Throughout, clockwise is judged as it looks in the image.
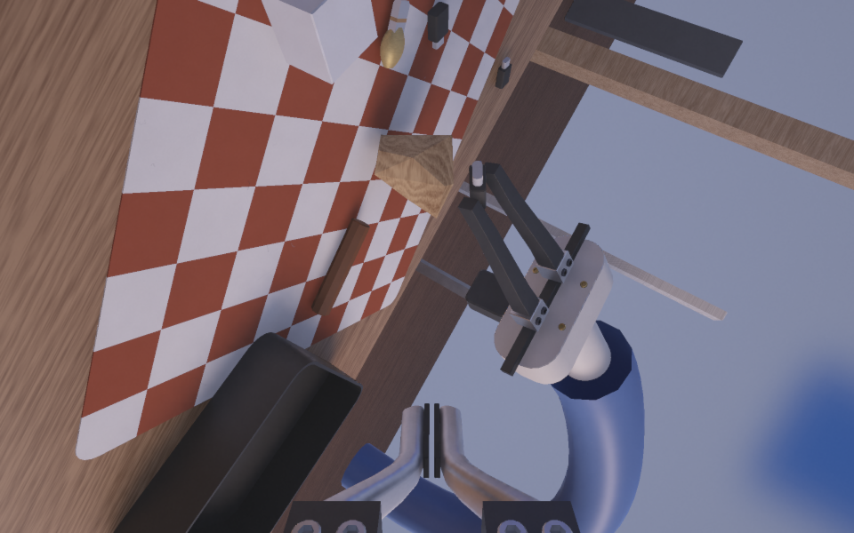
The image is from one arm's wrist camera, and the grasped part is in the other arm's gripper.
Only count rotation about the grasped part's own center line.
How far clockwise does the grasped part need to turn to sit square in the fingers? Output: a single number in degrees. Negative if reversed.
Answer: 29.9
